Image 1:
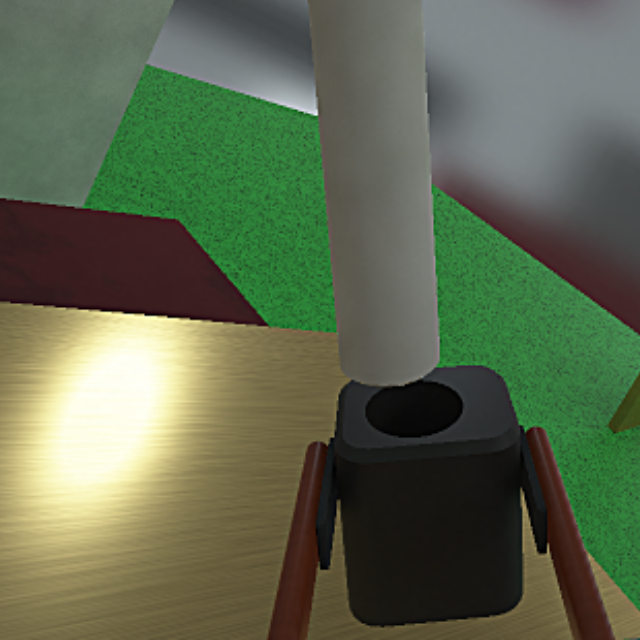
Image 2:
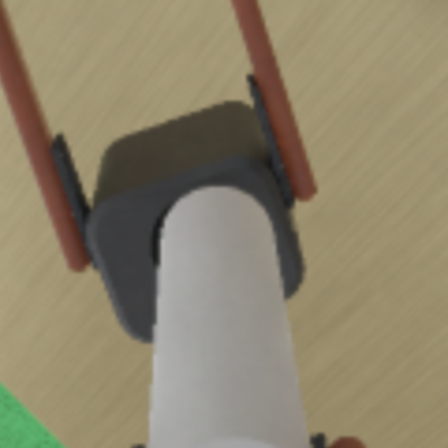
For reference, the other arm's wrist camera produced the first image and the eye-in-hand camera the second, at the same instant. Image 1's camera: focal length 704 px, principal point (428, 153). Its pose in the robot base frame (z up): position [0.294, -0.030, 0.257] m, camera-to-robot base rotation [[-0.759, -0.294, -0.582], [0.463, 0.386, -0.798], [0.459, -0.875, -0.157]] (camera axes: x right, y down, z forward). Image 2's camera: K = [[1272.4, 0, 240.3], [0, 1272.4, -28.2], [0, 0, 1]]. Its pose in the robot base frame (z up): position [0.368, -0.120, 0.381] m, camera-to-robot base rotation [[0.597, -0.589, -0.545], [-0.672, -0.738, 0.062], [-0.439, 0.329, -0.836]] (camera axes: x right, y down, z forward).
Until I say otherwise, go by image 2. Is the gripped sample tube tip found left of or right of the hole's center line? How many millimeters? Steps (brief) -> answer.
Leading end at (217, 238), hole at (205, 244)
Gap along the axis ≈ 16.1 mm
Pushed straight in, it lands at (216, 209)
Its miss has a component of 12.1 px right
Scale that way ≈ 4.72 px/mm
Offset = 12.1 / 4.72 = 2.6 mm
=> 2.6 mm right
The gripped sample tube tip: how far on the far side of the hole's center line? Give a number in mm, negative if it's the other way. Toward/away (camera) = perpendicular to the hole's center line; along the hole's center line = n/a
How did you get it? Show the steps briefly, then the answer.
Image 2: leading end at (217, 238), hole at (205, 244)
Image 1: leading end at (390, 361), hole at (414, 407)
Let g be the gap along the axis, d the offset away from image 2's camera, and s the offset to the right in image 2
s ≈ 2.6 mm
In image 2 it looks -1.2 mm out along the axis: 0.37 g + 0.93 d - 0.01 s = -1.2
In image 1 it looks 9.8 mm out along the axis: 0.84 g + 0.52 d + 0.16 s = 9.8
Solving: g = 15.9 mm, d = -7.6 mm
=> -7.6
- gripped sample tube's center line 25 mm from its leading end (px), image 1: (383, 256)
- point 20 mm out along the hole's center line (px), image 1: (409, 330)
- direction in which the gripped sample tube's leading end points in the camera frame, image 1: [0.05, 0.97, 0.23]
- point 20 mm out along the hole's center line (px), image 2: (206, 283)
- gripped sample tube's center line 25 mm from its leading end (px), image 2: (220, 290)
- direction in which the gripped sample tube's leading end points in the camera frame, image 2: [-0.04, -0.17, 0.98]
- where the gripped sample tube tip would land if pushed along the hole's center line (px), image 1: (394, 425)
